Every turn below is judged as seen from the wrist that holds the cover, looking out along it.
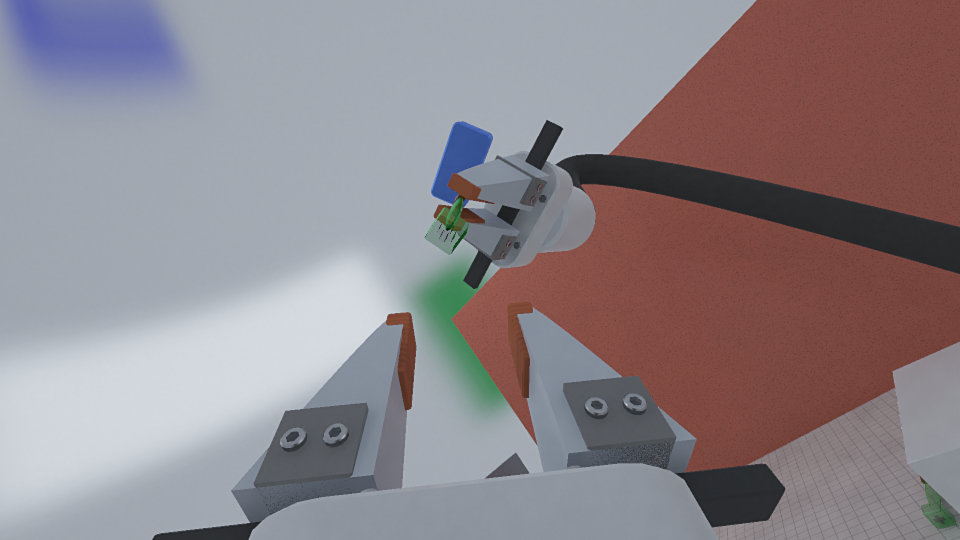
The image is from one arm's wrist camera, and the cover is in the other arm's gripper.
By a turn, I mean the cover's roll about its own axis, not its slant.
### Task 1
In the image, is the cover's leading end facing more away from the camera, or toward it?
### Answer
Toward

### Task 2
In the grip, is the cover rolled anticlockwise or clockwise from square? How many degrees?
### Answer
9.5 degrees anticlockwise

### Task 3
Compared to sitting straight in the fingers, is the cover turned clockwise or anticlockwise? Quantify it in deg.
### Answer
9.5 degrees anticlockwise
